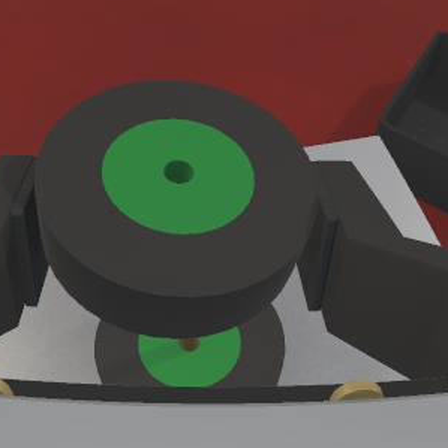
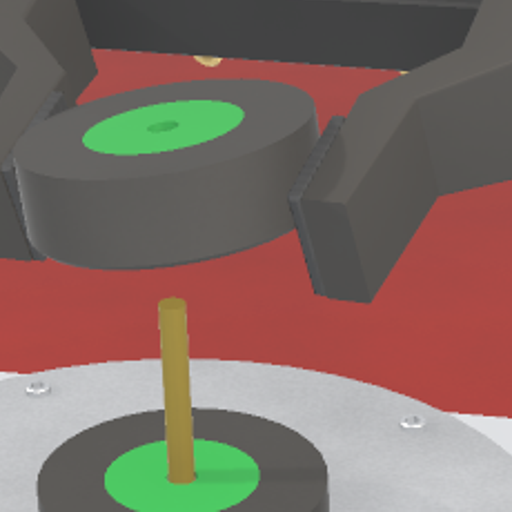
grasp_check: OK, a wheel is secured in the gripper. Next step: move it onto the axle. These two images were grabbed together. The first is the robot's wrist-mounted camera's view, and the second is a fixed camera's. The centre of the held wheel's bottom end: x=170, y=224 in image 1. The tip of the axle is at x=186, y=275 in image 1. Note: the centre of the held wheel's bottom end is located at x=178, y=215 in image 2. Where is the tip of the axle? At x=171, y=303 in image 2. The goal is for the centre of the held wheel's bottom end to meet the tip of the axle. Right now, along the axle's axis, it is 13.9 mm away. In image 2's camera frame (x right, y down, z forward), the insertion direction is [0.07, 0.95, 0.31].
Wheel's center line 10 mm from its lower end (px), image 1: x=176, y=184
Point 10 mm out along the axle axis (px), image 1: x=185, y=242
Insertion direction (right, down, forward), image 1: [0.04, 0.66, 0.75]
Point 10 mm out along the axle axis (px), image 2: x=168, y=237
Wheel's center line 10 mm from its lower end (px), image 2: x=166, y=145
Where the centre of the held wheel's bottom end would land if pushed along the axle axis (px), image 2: x=183, y=308
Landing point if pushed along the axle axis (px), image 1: x=174, y=271
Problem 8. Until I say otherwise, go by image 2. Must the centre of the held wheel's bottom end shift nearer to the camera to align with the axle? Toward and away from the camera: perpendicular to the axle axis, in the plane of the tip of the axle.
No
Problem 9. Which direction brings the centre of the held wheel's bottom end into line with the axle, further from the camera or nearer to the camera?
Further
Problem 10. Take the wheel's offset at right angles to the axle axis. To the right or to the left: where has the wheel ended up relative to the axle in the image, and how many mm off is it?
To the right, 1.6 mm
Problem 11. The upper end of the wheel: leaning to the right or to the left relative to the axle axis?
Left
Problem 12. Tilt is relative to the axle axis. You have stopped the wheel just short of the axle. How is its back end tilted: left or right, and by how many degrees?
Left, 6°
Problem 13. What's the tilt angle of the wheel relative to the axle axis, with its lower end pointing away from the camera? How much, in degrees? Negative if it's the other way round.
-4
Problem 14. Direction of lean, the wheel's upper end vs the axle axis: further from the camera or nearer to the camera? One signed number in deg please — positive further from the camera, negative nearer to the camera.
+4
